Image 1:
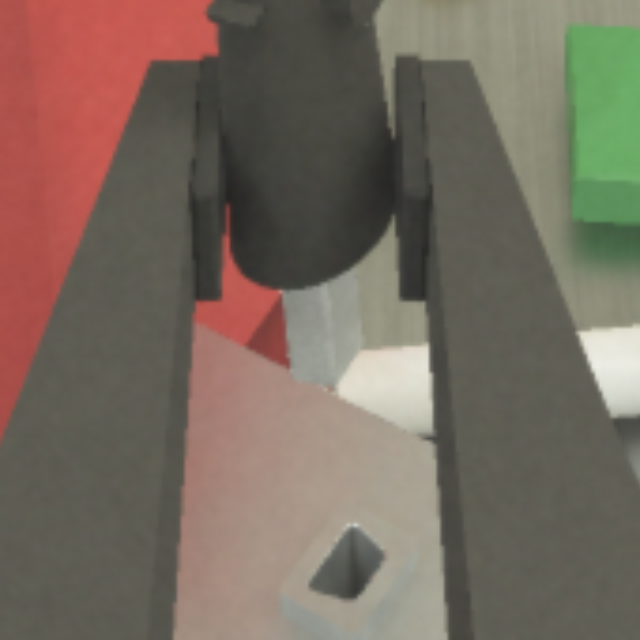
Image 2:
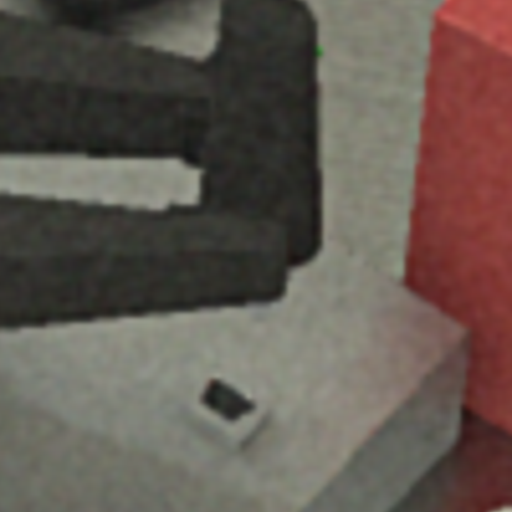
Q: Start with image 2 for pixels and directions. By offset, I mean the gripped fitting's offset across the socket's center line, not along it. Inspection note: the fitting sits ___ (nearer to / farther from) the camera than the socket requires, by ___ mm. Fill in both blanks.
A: Farther from, 1.3 mm
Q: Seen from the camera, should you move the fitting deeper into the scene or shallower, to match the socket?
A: Shallower
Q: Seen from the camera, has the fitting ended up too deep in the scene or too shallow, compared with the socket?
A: Too deep
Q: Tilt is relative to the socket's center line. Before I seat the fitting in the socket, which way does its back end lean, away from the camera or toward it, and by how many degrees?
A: Away from the camera, by 4 degrees.
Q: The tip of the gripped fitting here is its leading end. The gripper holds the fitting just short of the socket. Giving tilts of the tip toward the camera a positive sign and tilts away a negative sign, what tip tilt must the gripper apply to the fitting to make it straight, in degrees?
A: -4°
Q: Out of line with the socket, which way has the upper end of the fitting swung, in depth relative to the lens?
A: Away from the lens
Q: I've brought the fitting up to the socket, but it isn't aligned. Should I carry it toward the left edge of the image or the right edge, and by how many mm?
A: The left edge, 3.4 mm
